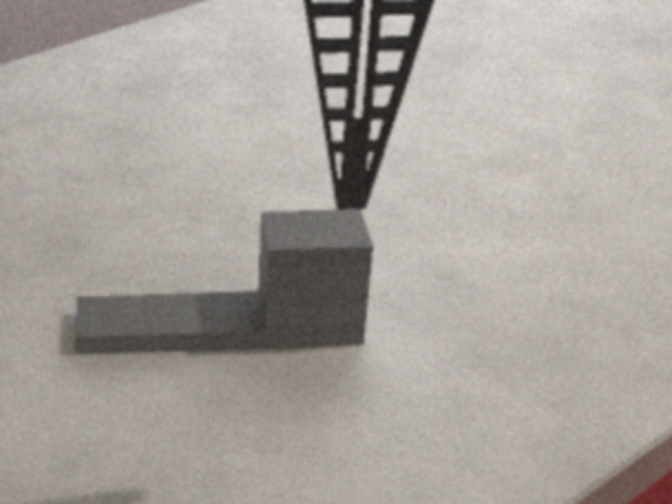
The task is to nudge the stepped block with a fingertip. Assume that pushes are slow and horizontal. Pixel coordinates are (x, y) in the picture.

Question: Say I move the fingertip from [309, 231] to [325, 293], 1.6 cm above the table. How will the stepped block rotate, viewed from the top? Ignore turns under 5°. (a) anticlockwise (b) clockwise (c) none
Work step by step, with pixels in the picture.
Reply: In the picture, it goes mostly down.
The center of mass is at [274, 290]. Projected to the push's height, it's at [273, 300].
The push's line passes right of the center of mass.
Pushing down, right of the center of mass, turns it clockwise.
Answer: b
